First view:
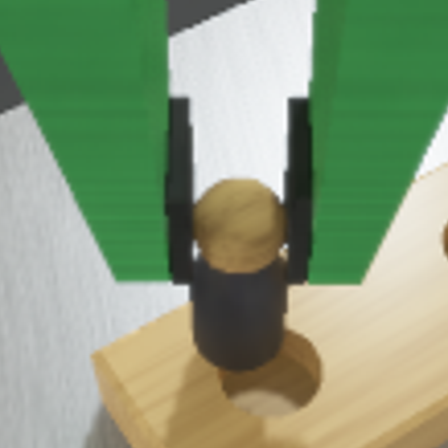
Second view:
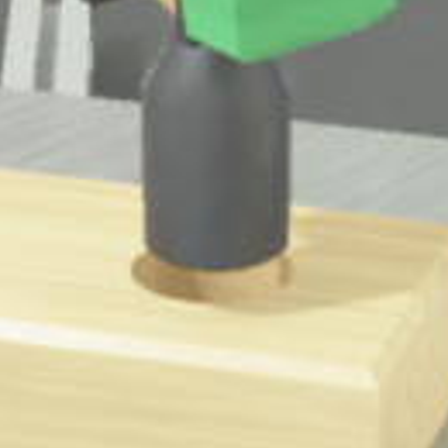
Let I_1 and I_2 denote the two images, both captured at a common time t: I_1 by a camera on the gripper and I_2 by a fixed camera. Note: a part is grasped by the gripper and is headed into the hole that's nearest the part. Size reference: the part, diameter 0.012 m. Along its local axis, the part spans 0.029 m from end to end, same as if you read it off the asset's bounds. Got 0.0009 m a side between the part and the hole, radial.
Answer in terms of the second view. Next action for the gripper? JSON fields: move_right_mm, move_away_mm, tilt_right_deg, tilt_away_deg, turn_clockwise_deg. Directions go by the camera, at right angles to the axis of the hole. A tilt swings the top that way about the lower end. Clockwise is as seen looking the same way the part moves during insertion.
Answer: {"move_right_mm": -0.3, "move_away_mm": 5.3, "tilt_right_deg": 0, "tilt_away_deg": 0, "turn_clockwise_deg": 0}
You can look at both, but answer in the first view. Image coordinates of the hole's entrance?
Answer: (270, 370)
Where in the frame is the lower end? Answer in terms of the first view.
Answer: (238, 333)
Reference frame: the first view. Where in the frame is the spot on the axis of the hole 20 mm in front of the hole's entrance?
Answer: (275, 290)
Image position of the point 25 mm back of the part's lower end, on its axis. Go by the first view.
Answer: (239, 220)
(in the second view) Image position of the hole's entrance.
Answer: (213, 269)
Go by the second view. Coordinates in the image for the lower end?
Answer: (216, 244)
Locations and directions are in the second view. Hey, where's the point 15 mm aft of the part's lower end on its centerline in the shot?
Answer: (216, 71)
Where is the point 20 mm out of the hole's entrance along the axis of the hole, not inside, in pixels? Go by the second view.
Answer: (213, 43)
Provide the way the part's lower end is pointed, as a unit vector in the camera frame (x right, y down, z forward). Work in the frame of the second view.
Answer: [-0.02, 0.91, 0.42]
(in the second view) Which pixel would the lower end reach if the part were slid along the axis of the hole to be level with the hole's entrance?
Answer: (216, 295)
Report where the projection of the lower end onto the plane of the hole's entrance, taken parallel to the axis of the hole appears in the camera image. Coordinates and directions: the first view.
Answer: (238, 350)
